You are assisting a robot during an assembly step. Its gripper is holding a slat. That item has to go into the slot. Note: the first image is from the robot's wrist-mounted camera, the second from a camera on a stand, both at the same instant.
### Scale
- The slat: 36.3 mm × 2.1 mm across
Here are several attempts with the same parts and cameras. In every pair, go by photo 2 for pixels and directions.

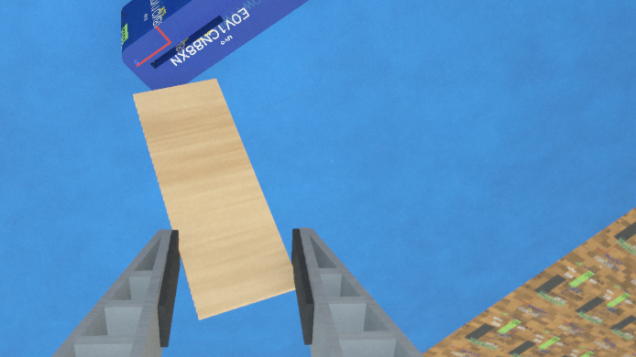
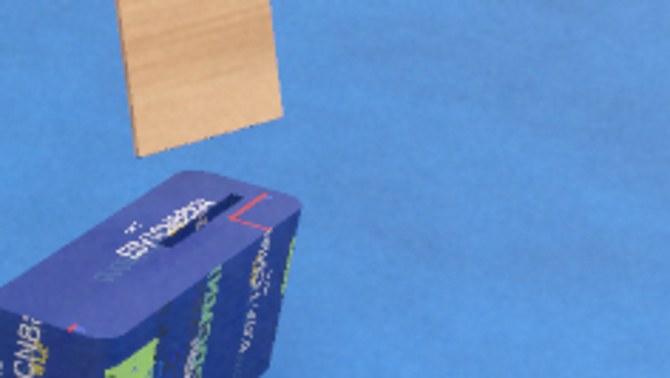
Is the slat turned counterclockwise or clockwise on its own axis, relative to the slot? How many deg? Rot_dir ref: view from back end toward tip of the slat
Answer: clockwise, 35°
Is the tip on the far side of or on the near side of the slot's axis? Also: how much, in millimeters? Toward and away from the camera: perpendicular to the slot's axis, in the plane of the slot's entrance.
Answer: far side, 15 mm
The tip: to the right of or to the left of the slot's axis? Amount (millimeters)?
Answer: left, 2 mm
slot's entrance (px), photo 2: (201, 220)

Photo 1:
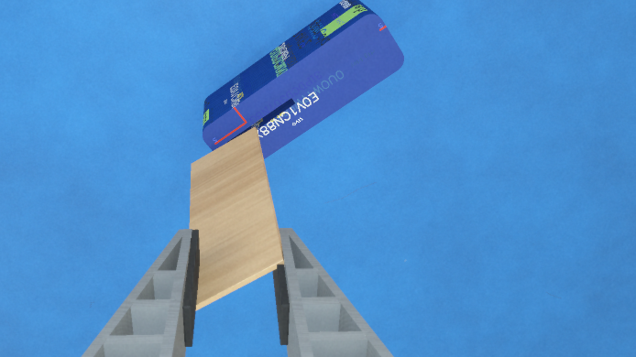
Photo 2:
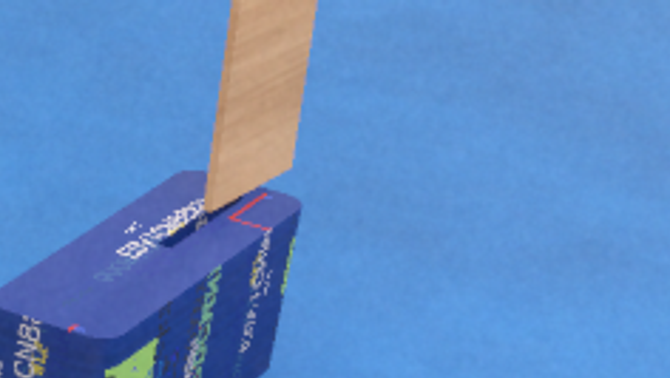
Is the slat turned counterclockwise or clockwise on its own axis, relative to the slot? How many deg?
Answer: clockwise, 5°
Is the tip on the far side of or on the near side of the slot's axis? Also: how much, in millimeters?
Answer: far side, 19 mm
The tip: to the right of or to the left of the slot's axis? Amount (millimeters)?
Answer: right, 9 mm
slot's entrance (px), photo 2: (201, 220)

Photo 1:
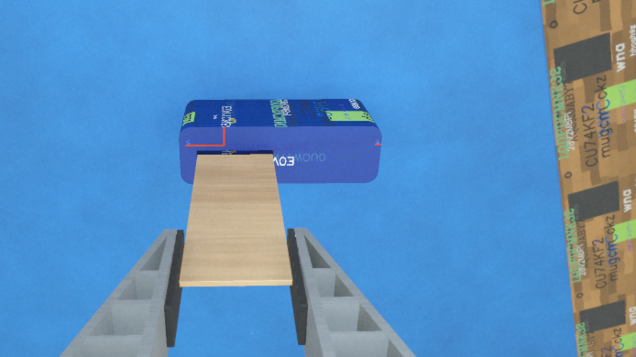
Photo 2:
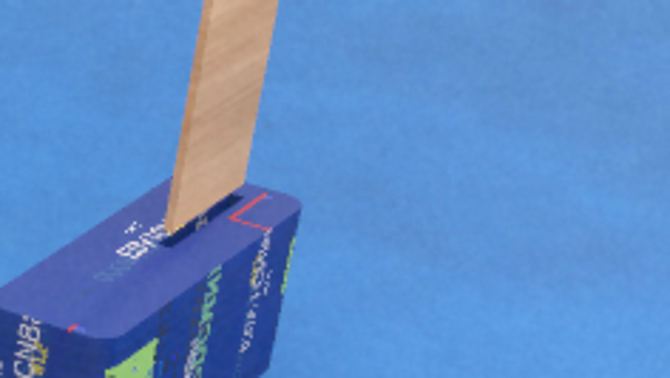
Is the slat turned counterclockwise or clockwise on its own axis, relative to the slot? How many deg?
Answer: 0°
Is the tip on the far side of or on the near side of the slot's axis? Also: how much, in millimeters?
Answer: 0 mm
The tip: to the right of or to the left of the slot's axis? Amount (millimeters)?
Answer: 0 mm
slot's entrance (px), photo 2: (201, 220)
